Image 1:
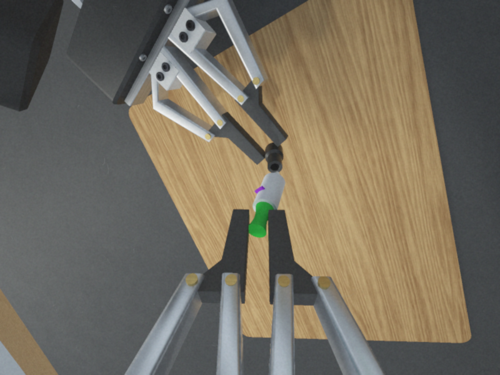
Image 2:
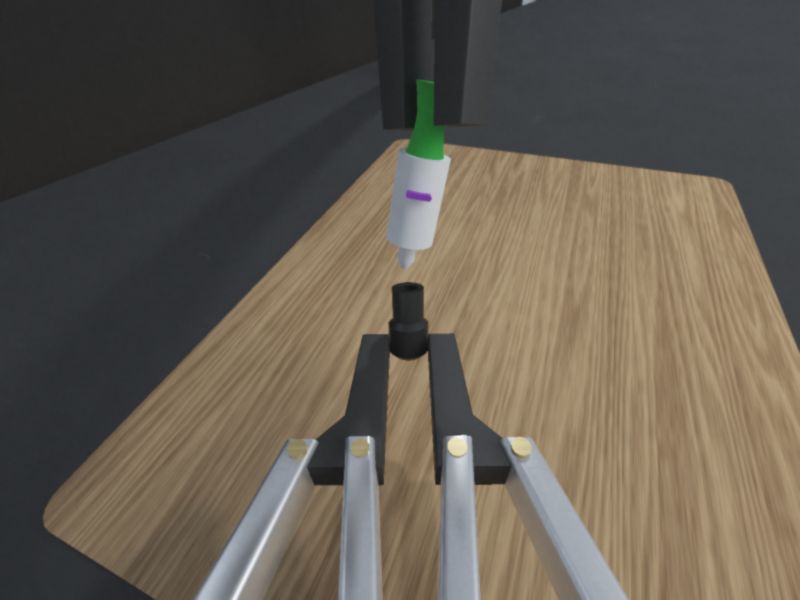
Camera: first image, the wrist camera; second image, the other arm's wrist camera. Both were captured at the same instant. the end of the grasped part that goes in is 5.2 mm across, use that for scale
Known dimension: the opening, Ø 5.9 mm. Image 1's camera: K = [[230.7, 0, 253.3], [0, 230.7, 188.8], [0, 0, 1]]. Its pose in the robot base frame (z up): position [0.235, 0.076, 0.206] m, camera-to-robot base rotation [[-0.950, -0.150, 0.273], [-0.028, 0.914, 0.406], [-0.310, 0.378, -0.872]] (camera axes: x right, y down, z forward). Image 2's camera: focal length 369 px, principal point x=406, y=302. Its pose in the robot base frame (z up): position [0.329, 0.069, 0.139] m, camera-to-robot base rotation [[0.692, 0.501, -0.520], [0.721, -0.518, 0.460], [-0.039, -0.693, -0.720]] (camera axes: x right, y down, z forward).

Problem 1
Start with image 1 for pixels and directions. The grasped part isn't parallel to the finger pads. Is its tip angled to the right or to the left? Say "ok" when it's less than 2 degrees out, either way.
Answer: right
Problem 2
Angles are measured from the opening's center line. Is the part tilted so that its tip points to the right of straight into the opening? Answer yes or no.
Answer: yes
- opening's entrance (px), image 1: x=275, y=167
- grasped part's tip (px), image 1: x=277, y=172
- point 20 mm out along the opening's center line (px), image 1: x=276, y=186
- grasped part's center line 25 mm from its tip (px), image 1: x=268, y=197
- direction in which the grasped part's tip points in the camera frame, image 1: [0.28, -0.63, 0.72]
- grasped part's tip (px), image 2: x=404, y=267
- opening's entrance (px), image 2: x=407, y=287
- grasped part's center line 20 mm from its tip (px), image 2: x=415, y=205
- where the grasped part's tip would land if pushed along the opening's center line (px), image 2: x=404, y=286
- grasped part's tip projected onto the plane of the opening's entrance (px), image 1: x=277, y=167
